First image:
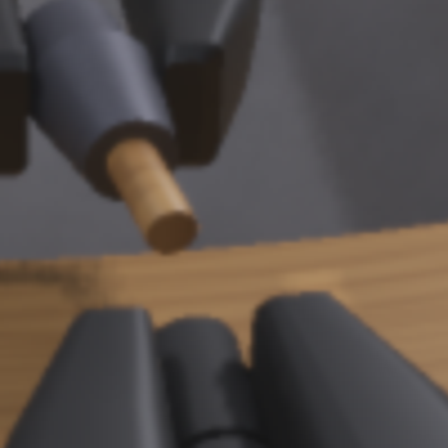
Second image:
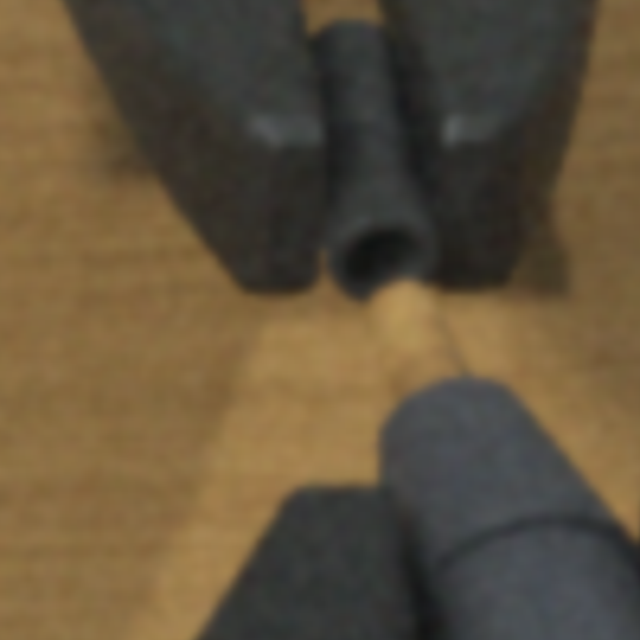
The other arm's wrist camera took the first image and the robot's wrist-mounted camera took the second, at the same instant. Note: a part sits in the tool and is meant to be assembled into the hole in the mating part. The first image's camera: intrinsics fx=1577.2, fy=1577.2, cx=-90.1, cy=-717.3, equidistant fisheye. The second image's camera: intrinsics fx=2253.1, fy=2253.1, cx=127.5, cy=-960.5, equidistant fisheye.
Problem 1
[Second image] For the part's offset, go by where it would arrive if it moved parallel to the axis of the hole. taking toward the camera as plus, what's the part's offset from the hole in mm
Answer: +3.8 mm

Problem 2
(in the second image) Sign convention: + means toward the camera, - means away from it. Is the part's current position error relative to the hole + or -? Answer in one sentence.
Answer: The error is +.

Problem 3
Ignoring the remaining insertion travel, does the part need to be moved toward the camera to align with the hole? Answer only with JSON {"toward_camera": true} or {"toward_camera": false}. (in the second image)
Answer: {"toward_camera": false}

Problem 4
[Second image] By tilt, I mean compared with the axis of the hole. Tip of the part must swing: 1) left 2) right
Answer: 2

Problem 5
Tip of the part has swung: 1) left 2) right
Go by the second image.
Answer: 1

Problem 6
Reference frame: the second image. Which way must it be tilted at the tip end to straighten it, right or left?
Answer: right

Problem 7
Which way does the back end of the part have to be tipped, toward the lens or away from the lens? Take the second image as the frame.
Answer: Toward the lens

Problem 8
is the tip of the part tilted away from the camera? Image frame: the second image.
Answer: no
